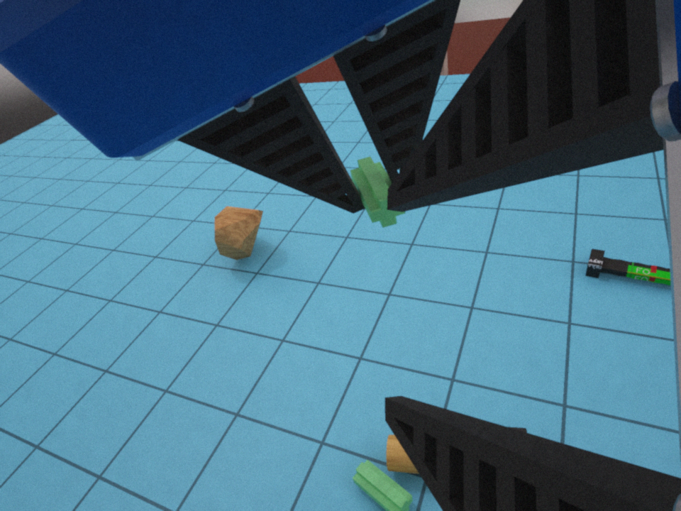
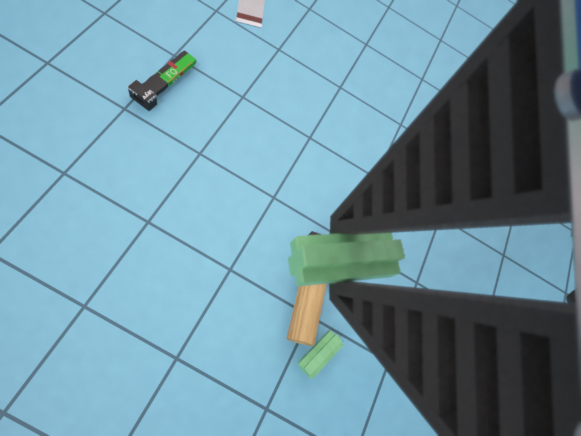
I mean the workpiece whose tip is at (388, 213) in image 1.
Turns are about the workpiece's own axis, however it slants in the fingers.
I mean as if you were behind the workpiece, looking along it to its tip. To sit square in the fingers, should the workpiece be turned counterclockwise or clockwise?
clockwise

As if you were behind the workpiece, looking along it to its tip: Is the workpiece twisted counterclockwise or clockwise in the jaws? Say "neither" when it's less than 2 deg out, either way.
counterclockwise

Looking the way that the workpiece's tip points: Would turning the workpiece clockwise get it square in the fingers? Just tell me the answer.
yes
